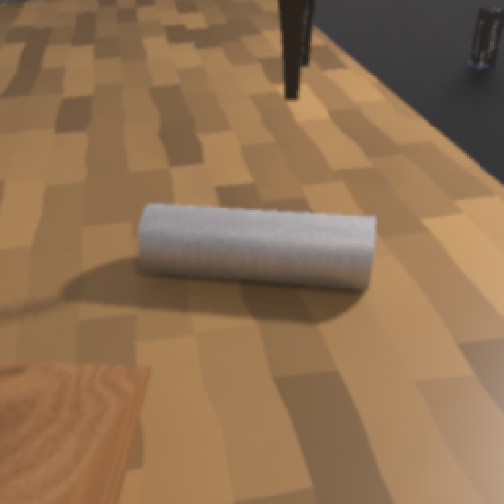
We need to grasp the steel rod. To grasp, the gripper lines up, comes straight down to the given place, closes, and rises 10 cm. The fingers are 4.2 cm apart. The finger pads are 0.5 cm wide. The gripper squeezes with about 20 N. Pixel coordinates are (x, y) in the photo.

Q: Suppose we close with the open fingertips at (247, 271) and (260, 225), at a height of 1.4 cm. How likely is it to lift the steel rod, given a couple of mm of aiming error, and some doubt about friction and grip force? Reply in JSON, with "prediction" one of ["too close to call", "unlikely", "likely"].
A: {"prediction": "likely"}
